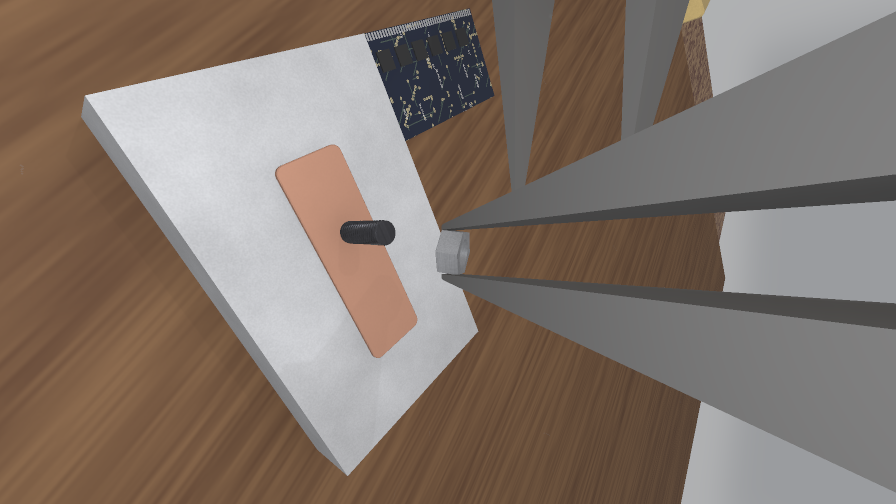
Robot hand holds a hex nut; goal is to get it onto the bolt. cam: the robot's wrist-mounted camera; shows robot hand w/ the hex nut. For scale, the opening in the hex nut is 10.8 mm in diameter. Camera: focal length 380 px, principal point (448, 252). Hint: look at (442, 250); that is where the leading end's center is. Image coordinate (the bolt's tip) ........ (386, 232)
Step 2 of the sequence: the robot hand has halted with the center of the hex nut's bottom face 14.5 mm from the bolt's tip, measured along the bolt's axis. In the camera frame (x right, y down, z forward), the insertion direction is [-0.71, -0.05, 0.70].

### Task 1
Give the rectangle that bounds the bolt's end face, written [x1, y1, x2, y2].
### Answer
[375, 220, 395, 245]
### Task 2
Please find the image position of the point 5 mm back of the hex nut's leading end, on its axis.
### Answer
(455, 252)
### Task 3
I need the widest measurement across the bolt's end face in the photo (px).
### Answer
25
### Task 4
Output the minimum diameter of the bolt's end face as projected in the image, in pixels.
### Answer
20
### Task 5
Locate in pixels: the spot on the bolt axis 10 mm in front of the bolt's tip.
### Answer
(402, 233)
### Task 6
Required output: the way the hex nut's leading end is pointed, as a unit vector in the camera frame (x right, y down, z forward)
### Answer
[-0.95, -0.14, 0.29]
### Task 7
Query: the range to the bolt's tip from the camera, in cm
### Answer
14.8 cm
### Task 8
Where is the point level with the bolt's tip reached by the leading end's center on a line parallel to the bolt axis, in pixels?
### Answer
(418, 248)
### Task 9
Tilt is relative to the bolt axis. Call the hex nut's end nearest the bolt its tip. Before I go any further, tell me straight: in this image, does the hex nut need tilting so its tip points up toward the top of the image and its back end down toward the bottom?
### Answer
No
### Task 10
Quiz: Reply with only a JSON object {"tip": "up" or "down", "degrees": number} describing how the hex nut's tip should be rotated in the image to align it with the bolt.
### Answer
{"tip": "down", "degrees": 5}
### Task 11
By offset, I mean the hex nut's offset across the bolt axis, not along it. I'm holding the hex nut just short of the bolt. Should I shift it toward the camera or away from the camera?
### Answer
I should shift it toward the camera.
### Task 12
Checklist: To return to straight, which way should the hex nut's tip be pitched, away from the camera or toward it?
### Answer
The tip should be pitched 27° away from the camera.
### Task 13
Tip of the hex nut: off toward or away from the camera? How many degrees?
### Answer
Toward, 27°
